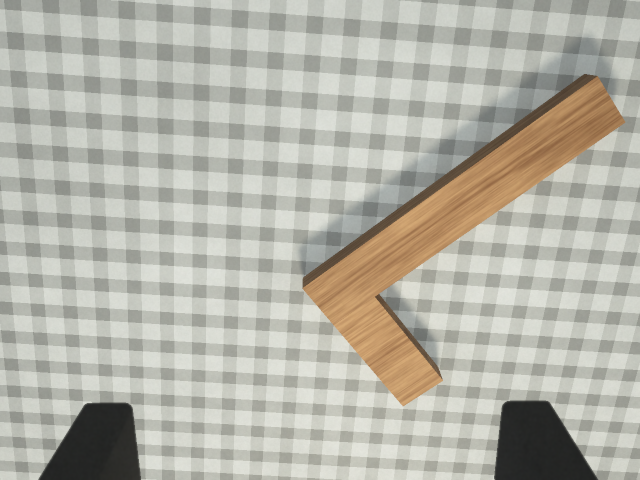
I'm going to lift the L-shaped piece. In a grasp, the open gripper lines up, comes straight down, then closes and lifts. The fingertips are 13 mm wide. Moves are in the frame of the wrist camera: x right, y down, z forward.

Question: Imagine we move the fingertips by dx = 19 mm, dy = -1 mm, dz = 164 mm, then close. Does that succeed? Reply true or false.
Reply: true

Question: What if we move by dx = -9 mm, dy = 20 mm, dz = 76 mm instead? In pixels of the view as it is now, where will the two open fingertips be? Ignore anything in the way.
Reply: (184, 423) and (390, 422)

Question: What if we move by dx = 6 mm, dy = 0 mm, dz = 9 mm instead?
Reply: (184, 427) and (516, 425)

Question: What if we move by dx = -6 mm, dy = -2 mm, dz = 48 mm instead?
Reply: (170, 371) and (415, 370)
